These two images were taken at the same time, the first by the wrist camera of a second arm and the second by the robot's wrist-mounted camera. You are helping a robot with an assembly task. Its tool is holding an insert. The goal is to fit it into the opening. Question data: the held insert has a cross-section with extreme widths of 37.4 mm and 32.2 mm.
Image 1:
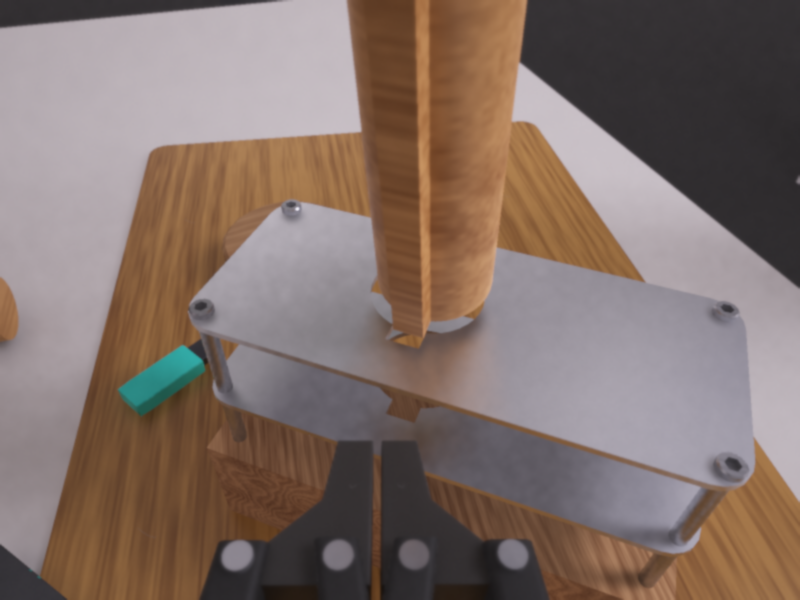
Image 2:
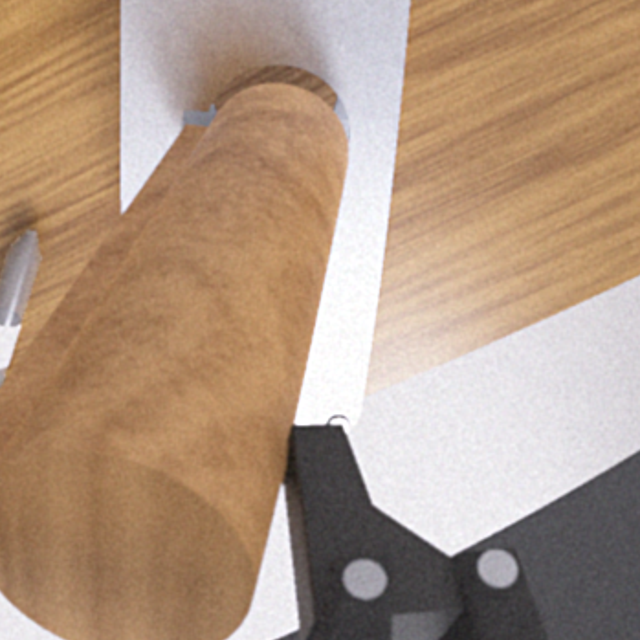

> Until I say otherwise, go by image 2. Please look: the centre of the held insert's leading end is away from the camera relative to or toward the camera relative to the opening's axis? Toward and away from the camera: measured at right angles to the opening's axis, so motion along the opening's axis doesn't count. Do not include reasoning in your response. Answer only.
Away

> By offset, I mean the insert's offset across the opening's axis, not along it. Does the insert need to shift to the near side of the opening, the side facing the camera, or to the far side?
near

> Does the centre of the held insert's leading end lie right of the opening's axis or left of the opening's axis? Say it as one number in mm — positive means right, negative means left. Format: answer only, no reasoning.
-0.2

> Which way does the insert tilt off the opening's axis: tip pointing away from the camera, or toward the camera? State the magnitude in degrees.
Away, 1°

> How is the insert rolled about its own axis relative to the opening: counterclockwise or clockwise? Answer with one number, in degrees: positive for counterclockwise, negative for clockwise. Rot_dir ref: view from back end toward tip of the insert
-1

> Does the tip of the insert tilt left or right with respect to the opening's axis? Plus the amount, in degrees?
Right, 9°

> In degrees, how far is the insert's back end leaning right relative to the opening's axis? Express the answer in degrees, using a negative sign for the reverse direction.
-9
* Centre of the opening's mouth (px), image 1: (427, 291)
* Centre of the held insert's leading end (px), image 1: (434, 275)
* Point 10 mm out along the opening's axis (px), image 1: (429, 265)
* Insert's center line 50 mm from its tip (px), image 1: (435, 125)
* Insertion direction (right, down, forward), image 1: [-0.02, 0.72, 0.69]
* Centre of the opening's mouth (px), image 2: (277, 134)
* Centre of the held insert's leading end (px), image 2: (277, 152)
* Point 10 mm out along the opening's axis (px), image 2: (278, 150)
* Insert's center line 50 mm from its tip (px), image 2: (238, 251)
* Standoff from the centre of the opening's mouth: 6.9 mm
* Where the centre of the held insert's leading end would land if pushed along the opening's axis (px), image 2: (277, 141)
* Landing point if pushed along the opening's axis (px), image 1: (433, 293)
